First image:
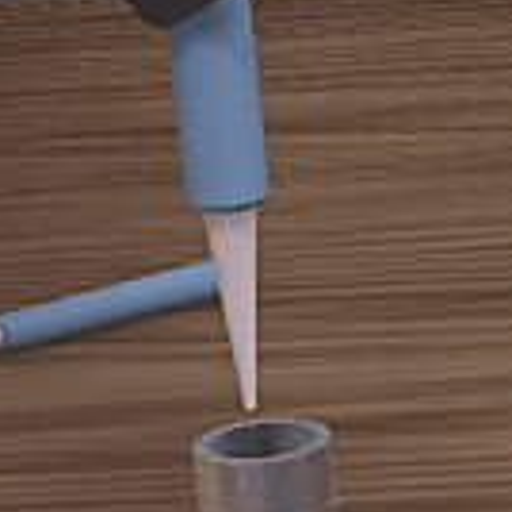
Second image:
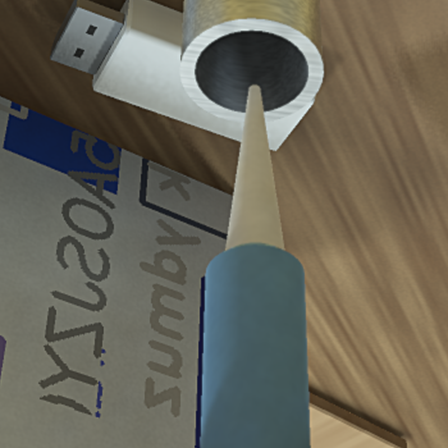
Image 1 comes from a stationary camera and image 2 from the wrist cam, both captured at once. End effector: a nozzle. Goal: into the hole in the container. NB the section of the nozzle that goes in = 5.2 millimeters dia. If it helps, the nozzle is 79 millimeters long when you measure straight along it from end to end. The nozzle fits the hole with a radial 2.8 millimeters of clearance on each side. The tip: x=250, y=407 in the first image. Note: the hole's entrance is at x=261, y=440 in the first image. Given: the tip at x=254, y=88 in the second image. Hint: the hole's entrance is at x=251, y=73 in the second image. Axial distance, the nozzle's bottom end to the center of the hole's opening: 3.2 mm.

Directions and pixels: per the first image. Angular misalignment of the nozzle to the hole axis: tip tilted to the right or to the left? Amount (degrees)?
0°
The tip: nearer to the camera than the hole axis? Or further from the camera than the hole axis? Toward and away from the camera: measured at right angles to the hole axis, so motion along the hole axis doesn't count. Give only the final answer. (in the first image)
Further
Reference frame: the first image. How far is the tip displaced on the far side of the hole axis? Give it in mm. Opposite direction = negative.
+1
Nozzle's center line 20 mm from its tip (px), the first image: x=229, y=209
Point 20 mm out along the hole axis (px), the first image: x=240, y=243
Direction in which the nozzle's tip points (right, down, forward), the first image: [0.09, 0.95, 0.29]
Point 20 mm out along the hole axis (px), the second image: x=251, y=239
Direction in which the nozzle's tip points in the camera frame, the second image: [0.00, -0.76, 0.65]
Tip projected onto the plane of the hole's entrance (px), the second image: x=254, y=64
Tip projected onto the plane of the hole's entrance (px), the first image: x=253, y=438
